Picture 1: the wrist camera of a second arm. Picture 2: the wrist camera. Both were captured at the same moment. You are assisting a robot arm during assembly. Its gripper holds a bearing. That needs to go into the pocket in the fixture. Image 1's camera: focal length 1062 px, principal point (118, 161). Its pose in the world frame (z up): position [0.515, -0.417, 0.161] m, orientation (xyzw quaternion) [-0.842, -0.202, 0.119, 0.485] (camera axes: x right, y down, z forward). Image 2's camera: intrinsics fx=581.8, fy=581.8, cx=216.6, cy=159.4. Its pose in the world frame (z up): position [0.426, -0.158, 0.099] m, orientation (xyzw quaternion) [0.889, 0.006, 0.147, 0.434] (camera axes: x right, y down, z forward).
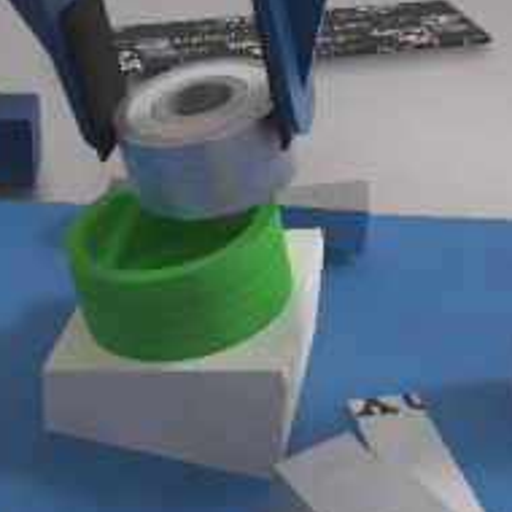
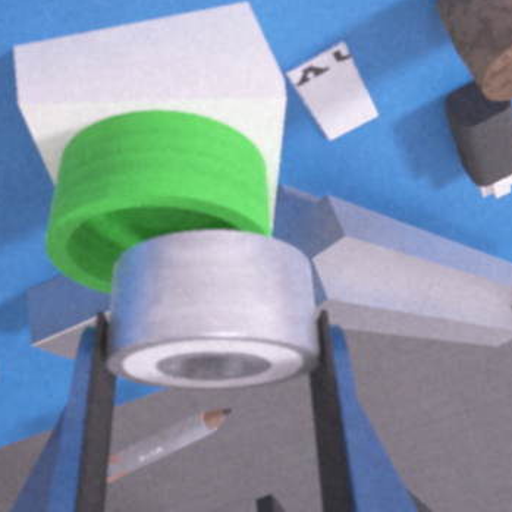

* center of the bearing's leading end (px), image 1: (216, 169)
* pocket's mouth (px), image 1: (168, 219)
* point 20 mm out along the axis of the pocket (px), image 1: (144, 128)
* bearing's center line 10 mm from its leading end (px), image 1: (205, 125)
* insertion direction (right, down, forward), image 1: [0.24, 0.87, 0.42]
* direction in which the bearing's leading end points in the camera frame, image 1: [0.25, 0.85, 0.46]
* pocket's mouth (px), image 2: (160, 256)
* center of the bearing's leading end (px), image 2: (212, 274)
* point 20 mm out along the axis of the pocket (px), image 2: (154, 361)
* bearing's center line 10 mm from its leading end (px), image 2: (212, 331)
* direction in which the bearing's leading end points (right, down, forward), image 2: [-0.01, -0.83, 0.55]
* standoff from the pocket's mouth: 7.0 mm
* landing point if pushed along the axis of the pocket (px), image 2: (212, 239)
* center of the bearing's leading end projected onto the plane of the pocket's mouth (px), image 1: (224, 200)
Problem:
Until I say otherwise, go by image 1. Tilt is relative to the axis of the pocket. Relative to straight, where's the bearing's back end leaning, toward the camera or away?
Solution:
It's leaning toward the camera.
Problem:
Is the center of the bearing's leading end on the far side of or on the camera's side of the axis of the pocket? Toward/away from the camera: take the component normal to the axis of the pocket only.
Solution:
far side
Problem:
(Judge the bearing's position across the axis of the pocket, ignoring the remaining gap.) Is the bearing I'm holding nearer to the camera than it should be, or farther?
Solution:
It's farther than it should be.
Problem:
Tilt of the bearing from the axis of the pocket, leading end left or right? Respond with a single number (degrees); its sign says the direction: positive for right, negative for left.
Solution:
1
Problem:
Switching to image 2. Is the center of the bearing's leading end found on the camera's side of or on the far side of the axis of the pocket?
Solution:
camera's side
